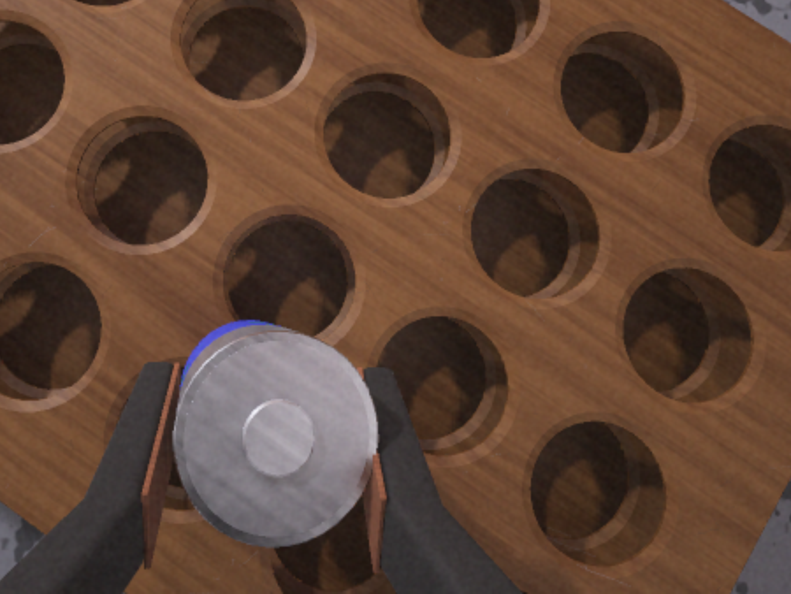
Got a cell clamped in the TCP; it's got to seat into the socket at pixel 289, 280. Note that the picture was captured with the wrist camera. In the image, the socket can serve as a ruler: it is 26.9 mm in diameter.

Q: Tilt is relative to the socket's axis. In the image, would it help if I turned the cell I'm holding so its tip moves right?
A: Yes
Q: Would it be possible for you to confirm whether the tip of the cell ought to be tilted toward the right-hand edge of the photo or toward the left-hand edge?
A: It ought to be tilted toward the right-hand edge.
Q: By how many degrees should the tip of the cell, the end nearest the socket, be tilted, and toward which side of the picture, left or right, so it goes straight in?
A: 6° to the right
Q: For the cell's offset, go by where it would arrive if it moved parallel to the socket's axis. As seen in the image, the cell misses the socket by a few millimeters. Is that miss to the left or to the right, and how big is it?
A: To the left, 8.0 mm
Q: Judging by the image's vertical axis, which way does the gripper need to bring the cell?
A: Up
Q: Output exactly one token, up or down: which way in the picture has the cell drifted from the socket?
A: down
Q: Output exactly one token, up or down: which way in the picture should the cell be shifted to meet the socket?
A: up
